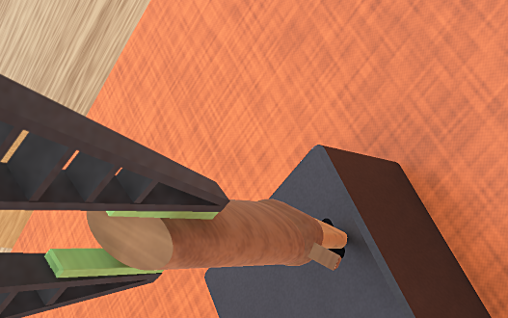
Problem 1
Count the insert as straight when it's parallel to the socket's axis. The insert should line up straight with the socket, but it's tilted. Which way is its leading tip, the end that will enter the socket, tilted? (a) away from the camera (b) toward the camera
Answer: a
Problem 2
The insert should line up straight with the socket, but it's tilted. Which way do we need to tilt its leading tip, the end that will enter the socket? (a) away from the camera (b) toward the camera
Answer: b
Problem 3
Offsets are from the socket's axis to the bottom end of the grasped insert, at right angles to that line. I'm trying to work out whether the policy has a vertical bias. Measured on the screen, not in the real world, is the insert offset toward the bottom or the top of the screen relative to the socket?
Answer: Top
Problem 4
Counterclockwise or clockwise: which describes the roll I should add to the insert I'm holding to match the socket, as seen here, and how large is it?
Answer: Clockwise, 26.6°.
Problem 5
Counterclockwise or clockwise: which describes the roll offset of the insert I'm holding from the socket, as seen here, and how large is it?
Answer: Counterclockwise, 26.6°.
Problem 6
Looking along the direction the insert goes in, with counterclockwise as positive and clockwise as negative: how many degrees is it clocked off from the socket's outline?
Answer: 26.6°
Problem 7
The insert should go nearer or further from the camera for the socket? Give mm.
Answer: Further, 1.7 mm.
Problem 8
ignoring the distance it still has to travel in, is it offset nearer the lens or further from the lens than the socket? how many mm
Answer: nearer the lens, 1.7 mm
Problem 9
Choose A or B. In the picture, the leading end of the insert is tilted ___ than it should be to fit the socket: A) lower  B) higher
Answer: B
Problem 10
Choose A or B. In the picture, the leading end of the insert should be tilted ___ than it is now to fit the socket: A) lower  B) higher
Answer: A
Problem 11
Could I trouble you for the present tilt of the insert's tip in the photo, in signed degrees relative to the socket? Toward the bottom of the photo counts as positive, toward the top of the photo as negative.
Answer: -3.8°
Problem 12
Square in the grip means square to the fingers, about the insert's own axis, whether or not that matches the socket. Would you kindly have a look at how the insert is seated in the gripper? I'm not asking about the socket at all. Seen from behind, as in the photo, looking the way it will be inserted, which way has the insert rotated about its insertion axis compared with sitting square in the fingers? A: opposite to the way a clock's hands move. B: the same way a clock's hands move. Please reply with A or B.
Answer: A
